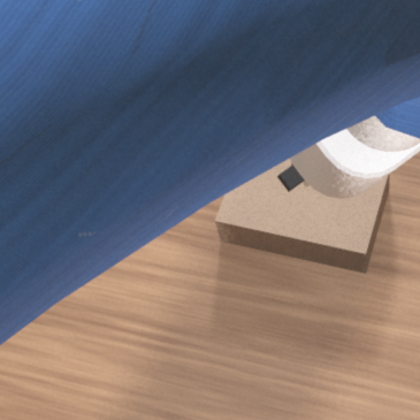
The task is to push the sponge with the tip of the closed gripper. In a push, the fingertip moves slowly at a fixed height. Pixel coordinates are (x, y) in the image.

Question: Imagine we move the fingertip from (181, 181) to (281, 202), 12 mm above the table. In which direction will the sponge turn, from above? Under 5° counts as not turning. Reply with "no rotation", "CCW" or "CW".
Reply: no rotation
